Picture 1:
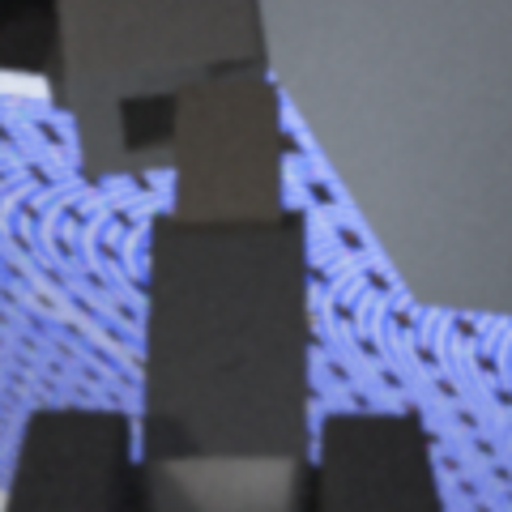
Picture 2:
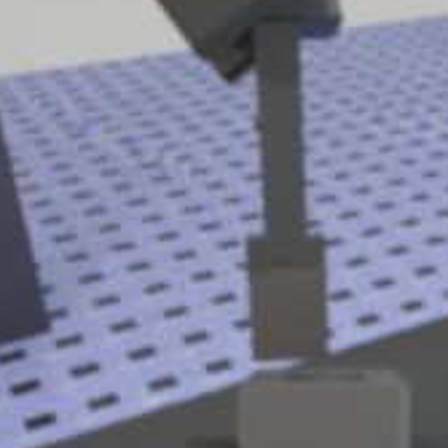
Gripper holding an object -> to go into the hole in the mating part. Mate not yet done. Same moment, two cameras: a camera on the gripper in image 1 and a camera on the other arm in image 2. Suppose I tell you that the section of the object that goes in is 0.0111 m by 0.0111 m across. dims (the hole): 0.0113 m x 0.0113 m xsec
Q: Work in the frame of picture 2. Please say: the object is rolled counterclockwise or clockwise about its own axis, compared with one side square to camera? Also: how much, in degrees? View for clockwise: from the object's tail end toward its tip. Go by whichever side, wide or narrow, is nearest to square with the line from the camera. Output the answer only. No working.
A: counterclockwise, 2°

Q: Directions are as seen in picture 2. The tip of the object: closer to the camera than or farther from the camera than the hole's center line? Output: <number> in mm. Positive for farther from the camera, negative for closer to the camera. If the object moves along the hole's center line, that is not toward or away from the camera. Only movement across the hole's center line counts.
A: 6.8

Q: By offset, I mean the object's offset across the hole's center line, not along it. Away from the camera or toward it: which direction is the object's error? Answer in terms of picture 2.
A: Away from the camera.

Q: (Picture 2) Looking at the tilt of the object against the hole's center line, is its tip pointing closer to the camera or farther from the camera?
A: farther

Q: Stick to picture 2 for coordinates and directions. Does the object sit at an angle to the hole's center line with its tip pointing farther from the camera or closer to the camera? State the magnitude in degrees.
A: farther, 8°

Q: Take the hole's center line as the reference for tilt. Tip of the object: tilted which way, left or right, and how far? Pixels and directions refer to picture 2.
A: 2° to the right

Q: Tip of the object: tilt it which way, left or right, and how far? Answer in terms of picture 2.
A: 2° to the left
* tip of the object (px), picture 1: [231, 111]
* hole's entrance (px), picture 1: [171, 121]
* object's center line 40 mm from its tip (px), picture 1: [227, 445]
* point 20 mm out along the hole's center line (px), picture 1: [191, 275]
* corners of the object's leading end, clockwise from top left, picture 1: [179, 83], [277, 80], [280, 137], [189, 139]
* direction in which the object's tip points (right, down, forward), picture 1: [0.01, -0.92, 0.39]
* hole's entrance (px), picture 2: [323, 376]
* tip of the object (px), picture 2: [289, 352]
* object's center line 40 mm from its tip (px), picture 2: [276, 67]
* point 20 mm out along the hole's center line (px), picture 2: [323, 233]
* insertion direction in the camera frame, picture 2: [0.00, 0.99, 0.13]
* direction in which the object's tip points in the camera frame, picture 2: [0.03, 0.96, 0.27]
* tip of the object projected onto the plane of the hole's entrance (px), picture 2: [289, 371]
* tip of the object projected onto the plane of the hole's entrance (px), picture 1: [228, 90]
